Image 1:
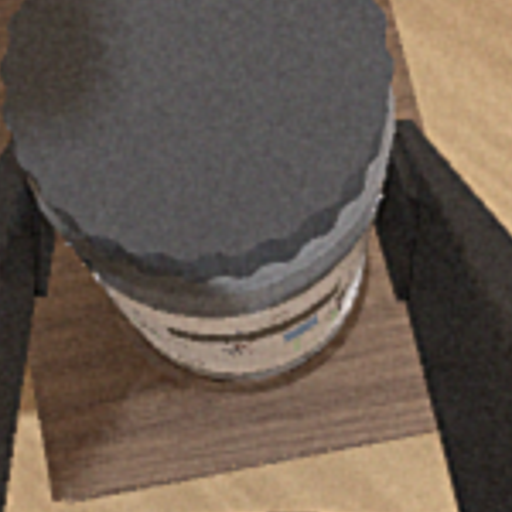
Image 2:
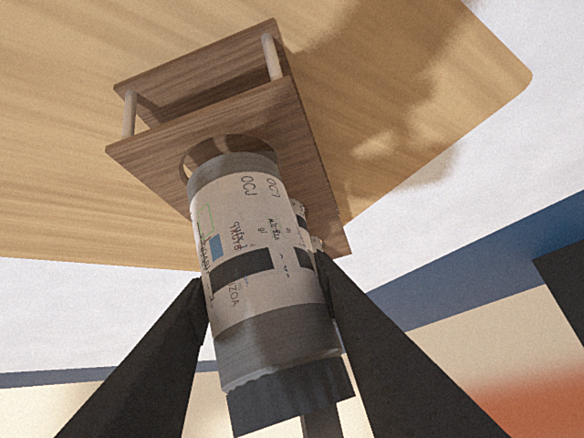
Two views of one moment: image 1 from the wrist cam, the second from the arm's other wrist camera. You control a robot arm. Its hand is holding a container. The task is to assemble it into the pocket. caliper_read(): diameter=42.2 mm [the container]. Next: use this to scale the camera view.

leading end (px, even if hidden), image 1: [238, 260]
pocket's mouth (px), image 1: [236, 260]
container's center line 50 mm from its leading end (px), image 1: [220, 186]
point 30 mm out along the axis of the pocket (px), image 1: [247, 223]
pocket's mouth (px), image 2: [232, 171]
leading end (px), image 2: [233, 182]
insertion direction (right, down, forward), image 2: [-0.18, -0.85, 0.50]
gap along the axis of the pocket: 8 mm
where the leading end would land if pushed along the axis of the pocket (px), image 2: [232, 168]
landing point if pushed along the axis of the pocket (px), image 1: [235, 268]

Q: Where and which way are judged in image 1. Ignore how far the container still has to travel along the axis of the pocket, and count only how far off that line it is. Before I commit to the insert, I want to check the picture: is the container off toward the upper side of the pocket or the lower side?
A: It's off toward the lower side in the picture.

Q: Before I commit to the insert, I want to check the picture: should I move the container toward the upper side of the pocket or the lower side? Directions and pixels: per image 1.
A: Move it toward the upper side in the picture.

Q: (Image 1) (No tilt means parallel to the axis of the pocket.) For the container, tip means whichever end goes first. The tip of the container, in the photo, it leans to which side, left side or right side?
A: right

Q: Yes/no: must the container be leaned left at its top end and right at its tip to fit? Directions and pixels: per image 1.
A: no

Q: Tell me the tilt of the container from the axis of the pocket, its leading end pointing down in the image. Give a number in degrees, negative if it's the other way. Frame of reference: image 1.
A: 1
